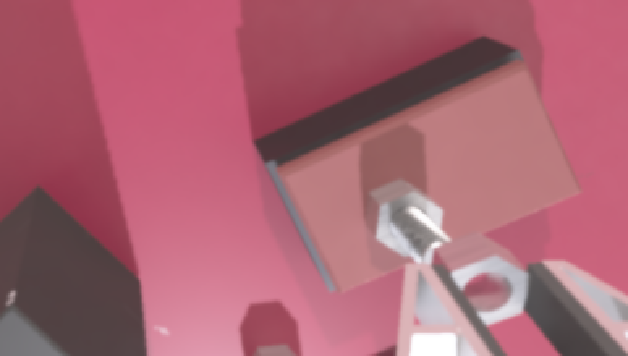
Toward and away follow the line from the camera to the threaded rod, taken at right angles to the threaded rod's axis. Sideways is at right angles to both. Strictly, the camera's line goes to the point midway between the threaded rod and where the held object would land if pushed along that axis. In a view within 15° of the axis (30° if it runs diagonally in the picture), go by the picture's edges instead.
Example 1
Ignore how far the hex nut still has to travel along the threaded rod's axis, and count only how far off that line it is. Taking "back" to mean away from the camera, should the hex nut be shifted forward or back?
back
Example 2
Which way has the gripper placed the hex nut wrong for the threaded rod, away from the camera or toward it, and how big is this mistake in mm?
Toward the camera, 2.8 mm.
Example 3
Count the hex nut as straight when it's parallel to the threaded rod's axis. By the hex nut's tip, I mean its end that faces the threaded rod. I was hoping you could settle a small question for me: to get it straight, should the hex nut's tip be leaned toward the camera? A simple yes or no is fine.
No
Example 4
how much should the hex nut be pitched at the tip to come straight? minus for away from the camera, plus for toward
-6.1°
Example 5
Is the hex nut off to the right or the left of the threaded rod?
It's off to the right.
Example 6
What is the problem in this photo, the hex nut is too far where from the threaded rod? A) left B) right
B
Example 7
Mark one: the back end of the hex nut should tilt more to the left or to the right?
right
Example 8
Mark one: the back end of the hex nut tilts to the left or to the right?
left
